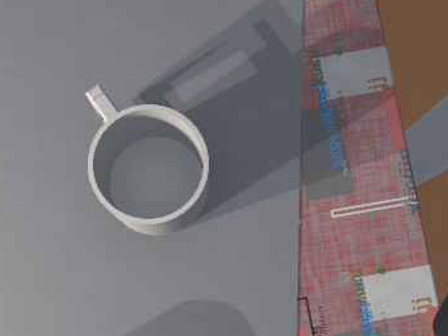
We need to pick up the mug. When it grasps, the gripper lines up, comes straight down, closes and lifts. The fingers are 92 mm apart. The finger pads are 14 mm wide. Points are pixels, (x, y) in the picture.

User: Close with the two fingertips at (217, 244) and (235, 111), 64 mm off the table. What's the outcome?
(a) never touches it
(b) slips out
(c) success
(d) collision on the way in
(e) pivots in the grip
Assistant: a
